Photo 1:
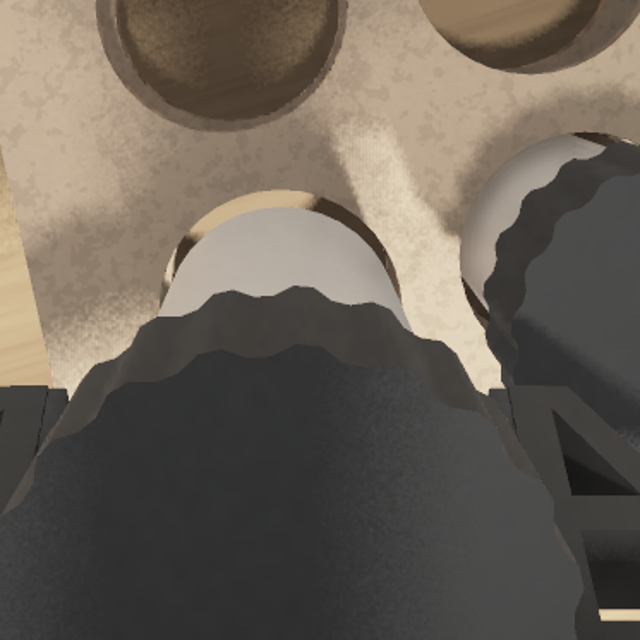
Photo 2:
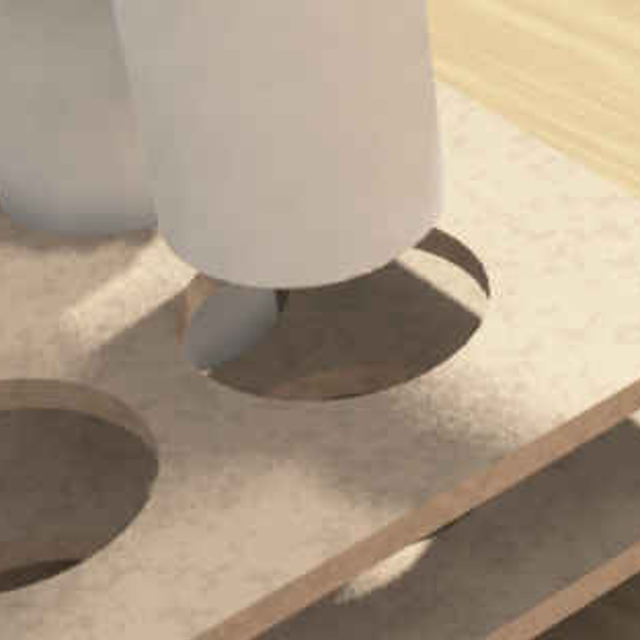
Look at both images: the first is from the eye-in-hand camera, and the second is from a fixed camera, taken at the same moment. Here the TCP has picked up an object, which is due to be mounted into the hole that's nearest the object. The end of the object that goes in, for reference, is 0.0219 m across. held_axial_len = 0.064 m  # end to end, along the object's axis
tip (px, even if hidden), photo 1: (281, 320)
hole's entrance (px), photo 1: (280, 311)
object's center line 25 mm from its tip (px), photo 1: (281, 395)
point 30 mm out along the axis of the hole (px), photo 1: (281, 394)
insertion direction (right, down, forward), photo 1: [0.00, -0.15, 0.99]
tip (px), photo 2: (304, 212)
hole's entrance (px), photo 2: (332, 303)
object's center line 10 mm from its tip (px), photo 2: (286, 99)
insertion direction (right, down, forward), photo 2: [0.06, 0.76, 0.64]
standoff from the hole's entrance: 0.0089 m
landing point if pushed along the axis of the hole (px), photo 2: (319, 307)
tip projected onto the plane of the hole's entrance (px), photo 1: (281, 300)

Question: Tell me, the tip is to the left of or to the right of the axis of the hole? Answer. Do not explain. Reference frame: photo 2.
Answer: left

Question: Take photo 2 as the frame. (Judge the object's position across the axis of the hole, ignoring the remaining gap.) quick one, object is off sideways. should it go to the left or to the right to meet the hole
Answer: to the right

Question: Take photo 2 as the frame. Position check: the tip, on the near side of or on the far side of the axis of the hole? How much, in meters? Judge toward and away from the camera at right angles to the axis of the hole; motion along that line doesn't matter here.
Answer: near side, 0.0003 m

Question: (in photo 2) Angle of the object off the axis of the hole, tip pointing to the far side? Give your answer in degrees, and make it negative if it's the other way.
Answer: 0.2

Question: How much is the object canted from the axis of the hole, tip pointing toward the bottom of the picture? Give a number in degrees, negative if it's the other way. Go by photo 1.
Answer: 0.0
